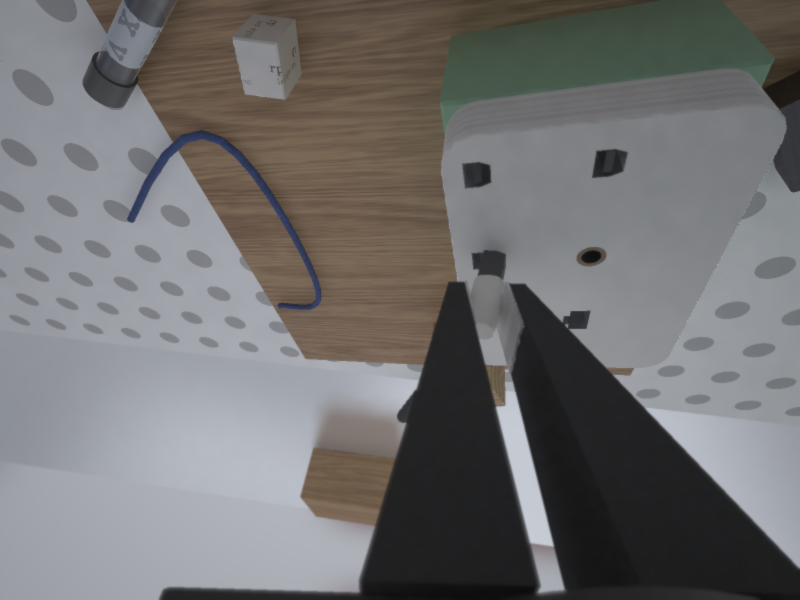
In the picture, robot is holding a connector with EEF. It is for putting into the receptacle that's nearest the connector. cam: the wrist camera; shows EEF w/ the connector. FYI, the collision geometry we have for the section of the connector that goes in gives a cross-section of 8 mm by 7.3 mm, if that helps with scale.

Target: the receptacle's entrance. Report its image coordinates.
(483, 261)

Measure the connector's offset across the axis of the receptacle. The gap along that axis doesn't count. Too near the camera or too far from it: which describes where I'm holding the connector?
Too near the camera.

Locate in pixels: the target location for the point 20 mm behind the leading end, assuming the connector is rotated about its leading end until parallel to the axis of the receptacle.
(495, 304)

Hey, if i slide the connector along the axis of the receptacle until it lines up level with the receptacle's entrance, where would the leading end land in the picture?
(495, 257)

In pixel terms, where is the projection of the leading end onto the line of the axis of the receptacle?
(483, 262)

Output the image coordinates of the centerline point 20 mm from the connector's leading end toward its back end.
(485, 304)

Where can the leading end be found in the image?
(495, 258)

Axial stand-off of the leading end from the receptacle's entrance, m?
0.001 m

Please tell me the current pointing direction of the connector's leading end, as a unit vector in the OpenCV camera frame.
[0.29, -0.77, 0.57]
